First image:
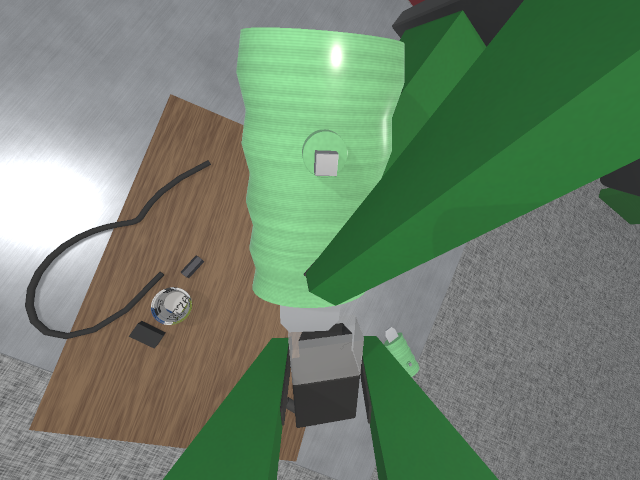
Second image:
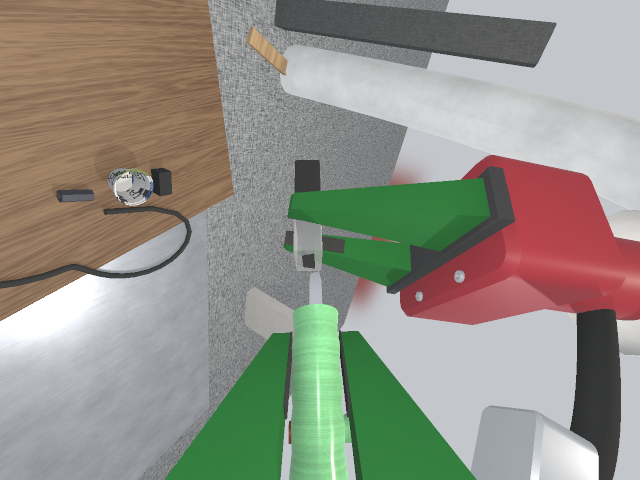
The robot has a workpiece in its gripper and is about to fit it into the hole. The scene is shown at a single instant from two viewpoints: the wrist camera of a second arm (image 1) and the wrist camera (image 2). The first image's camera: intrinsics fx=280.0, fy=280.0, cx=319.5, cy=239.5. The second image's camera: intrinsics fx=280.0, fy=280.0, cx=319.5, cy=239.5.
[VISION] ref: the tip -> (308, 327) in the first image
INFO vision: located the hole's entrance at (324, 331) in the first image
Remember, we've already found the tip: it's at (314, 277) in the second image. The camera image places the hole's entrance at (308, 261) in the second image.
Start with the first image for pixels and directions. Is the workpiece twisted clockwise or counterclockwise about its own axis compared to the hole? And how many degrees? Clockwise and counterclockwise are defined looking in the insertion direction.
3° clockwise
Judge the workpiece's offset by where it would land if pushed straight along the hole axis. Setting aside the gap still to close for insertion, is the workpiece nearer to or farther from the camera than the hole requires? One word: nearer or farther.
nearer
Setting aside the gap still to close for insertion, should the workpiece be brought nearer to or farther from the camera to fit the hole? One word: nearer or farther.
farther
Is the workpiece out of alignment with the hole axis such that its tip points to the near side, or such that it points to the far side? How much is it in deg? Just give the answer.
0°
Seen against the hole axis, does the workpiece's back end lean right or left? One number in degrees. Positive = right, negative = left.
4
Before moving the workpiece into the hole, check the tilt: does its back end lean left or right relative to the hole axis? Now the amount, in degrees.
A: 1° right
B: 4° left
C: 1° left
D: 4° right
D
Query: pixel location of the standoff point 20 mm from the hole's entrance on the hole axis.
(324, 285)
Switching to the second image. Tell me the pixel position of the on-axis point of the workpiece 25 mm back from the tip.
(315, 334)
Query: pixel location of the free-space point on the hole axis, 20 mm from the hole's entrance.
(309, 306)
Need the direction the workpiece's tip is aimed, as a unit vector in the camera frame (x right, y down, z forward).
[-0.03, -0.87, 0.49]
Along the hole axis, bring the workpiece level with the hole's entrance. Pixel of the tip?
(314, 265)
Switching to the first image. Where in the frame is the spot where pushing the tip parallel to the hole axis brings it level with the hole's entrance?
(309, 338)
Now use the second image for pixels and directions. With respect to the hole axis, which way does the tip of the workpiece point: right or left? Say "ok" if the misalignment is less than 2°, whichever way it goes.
ok
